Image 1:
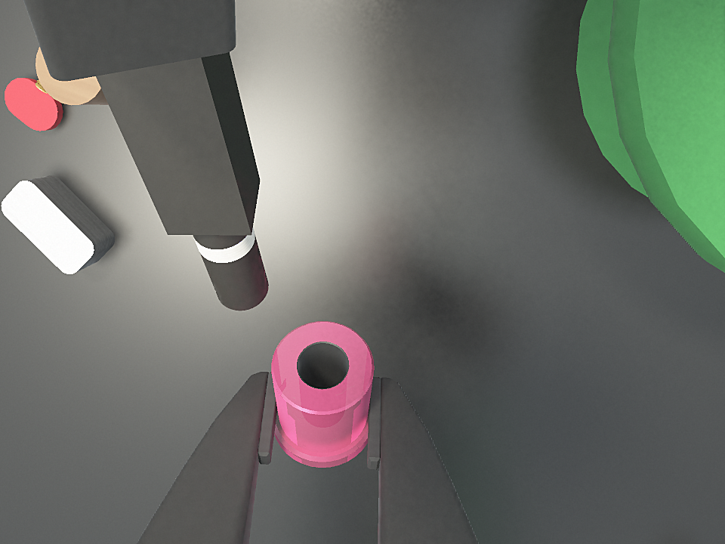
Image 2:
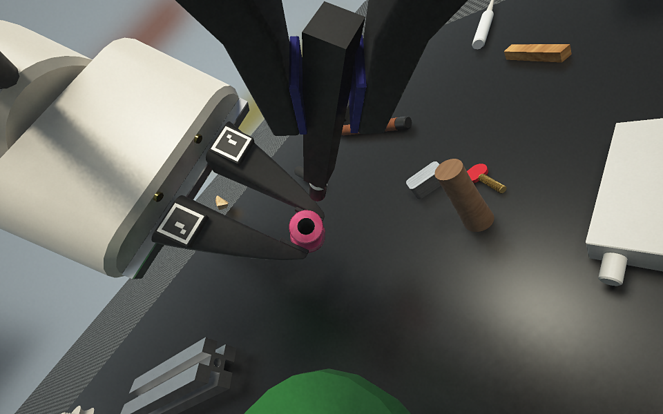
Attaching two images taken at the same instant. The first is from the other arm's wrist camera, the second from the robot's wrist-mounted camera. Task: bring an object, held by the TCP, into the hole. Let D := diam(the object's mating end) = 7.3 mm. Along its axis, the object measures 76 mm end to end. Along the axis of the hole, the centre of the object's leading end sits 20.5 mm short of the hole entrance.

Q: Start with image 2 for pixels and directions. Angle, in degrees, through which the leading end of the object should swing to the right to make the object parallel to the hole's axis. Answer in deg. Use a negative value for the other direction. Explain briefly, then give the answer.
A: Leading end at (317, 193)
50 mm back along its center line: (324, 119)
If it were straight, that would be at (315, 129)
The difference has a component of 10.6 px to the right
At about 3.7 px/mm, that's 10.6 / 3.7 = 2.9 mm
Its rear end leans asin(2.9 / 50) = 3° that way, so its leading end points to the left
Answer: 3
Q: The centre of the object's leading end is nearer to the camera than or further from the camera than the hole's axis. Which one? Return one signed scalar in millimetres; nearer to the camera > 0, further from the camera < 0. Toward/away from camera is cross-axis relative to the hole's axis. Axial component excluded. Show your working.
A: Image 2: leading end at (317, 193), hole at (306, 226)
Image 1: leading end at (243, 289), hole at (322, 364)
Let g be the gap along the axis, d the offset away from image 2's camera, and s the offset to the right in image 2
s ≈ 6.9 mm
In image 2 it looks 12.9 mm out along the axis: 0.24 g + 0.97 d - 0.1 s = 12.9
In image 1 it looks 10.8 mm out along the axis: 0.43 g - 0.4 d + 0.81 s = 10.8
Solving: g = 20.4 mm, d = 9.0 mm
Answer: -9.0
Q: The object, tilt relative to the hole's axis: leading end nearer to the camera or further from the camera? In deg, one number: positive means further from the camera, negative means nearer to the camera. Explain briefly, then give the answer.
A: Leading end at (317, 193)
50 mm back along its center line: (324, 119)
If it were straight, that would be at (315, 129)
The difference has a component of 10.0 px further from the camera
At about 3.2 px/mm, that's 10.0 / 3.2 = 3.1 mm
Its rear end leans asin(3.1 / 50) = 4° that way, so its leading end points nearer to the camera
Answer: -4
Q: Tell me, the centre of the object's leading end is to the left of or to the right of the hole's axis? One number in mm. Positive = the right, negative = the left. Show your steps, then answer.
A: Leading end at (317, 193), hole at (306, 226)
Gap along the axis ≈ 20.5 mm
Pushed straight in, it lands at (317, 207)
Its miss has a component of 13.6 px to the right
Scale that way ≈ 1.97 px/mm
Offset = 13.6 / 1.97 = 6.9 mm
Answer: 6.9
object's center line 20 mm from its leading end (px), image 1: (211, 196)
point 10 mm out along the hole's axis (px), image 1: (322, 336)
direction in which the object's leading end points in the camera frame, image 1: [0.04, 0.57, 0.82]
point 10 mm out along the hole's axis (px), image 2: (305, 221)
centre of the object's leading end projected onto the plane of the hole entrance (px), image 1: (256, 354)
